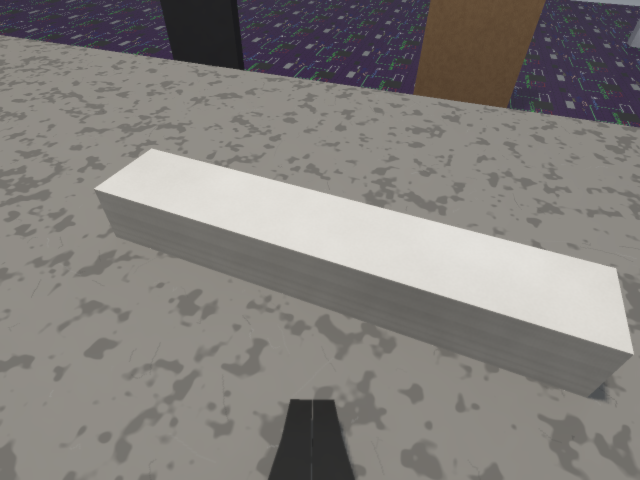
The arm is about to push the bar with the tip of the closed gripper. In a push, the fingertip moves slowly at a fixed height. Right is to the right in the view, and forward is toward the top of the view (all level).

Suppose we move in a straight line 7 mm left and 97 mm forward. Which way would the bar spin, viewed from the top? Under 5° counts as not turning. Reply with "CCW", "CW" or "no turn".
CW

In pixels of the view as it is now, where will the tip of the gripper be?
[301, 203]

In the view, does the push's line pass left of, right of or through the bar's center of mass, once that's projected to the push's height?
Left of it
